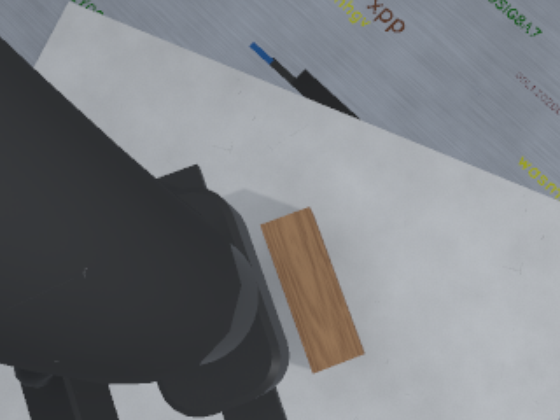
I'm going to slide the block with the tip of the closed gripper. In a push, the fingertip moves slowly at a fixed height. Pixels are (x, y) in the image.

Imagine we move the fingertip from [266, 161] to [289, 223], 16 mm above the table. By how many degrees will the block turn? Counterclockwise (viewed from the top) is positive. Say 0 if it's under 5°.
0

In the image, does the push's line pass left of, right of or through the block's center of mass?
Through it

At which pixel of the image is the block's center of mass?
[313, 290]

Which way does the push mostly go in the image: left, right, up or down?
down
